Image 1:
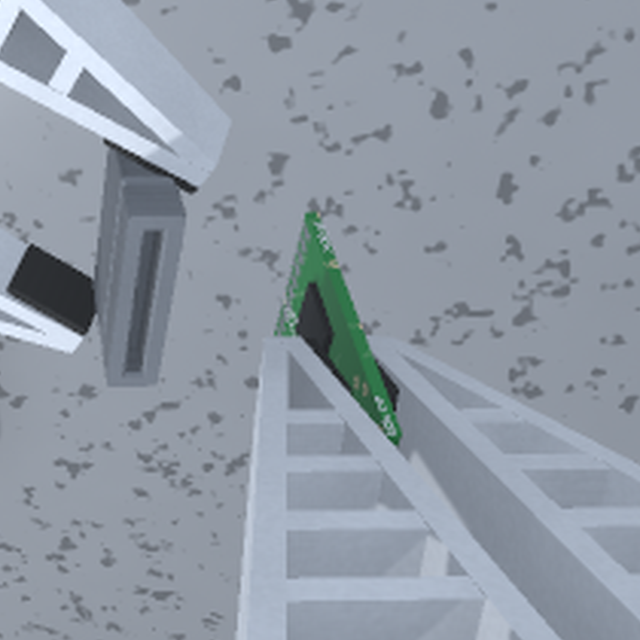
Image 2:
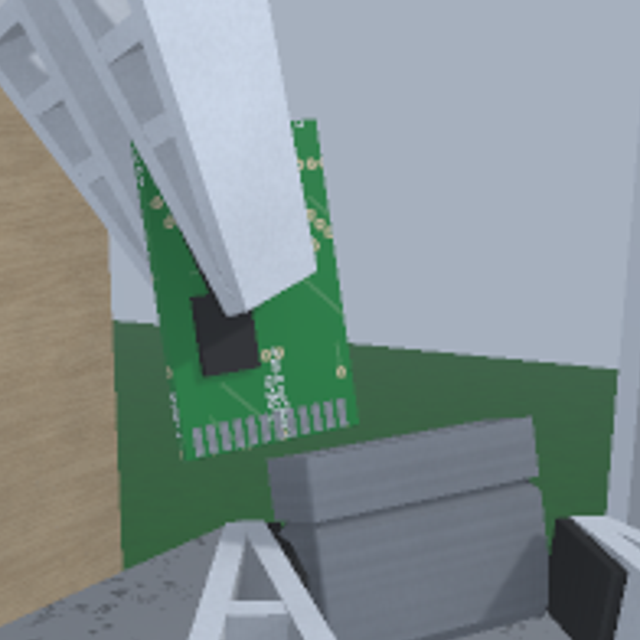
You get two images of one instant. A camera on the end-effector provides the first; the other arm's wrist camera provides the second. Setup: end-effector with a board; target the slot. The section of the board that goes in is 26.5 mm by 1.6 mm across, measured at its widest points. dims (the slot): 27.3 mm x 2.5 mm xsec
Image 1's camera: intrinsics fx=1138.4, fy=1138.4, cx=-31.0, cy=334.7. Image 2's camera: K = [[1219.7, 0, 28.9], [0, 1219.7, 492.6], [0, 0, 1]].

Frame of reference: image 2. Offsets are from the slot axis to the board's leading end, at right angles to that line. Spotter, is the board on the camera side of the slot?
No
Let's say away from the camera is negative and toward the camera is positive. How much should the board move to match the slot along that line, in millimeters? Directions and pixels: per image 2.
+13.7 mm
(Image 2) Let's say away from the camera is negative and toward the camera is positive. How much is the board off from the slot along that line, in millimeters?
-13.7 mm
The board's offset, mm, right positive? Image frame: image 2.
-15.3 mm
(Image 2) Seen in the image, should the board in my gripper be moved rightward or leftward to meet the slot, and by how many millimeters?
Rightward, 15.3 mm
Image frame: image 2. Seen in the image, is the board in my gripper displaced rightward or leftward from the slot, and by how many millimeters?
Leftward, 15.3 mm
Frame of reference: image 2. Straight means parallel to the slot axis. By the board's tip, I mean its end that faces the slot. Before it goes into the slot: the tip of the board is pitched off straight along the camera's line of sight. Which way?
Away from the lens
